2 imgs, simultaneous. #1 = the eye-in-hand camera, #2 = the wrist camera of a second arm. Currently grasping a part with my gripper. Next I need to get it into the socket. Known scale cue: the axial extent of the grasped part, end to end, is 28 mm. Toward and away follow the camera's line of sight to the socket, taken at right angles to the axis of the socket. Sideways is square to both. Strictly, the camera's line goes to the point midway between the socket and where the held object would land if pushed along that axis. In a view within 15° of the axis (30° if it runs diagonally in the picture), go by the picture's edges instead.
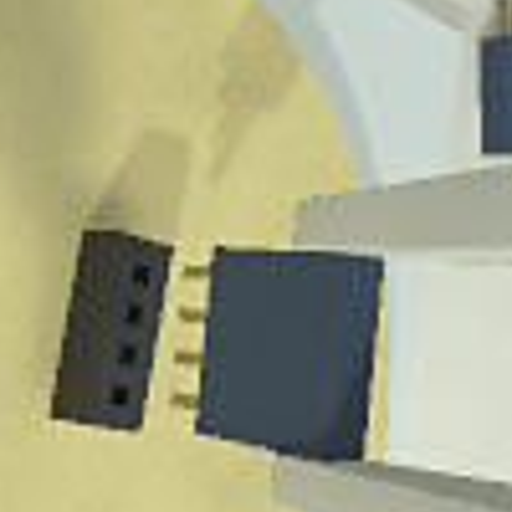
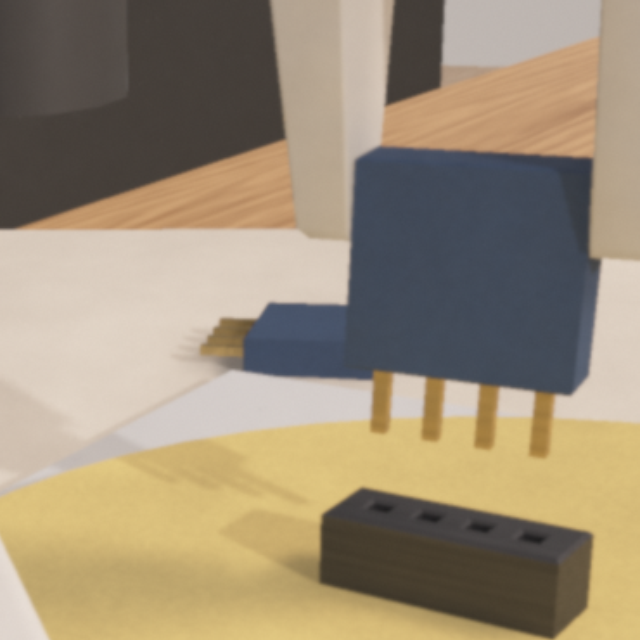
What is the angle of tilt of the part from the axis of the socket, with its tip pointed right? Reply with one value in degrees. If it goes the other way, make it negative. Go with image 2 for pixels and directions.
-1
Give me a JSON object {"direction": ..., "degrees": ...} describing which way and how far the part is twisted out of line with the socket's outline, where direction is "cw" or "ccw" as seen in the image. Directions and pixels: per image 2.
{"direction": "ccw", "degrees": 7}
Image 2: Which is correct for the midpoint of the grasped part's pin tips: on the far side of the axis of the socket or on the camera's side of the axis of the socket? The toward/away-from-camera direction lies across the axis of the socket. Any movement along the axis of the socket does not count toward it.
far side
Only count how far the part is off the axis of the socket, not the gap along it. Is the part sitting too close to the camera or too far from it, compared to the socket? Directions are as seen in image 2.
Too far
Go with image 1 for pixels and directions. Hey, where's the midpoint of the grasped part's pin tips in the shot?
(181, 335)
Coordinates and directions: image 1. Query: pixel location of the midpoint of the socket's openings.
(132, 334)
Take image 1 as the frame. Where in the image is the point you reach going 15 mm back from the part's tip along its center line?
(267, 347)
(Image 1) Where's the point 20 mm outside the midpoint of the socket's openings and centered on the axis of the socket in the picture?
(242, 344)
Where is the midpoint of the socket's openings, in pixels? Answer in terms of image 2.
(453, 520)
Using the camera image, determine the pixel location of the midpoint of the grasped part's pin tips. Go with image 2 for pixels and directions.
(457, 442)
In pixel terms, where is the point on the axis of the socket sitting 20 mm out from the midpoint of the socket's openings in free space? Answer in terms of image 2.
(463, 328)
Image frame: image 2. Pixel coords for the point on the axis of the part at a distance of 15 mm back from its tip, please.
(469, 296)
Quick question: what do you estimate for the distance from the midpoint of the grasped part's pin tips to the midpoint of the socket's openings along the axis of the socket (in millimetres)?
7.8
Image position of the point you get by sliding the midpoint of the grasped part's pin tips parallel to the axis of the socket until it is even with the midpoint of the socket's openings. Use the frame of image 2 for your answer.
(453, 515)
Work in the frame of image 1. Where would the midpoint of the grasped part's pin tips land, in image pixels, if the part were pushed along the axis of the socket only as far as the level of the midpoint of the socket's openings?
(141, 331)
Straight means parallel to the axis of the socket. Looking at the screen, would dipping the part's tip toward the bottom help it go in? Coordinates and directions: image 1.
Yes
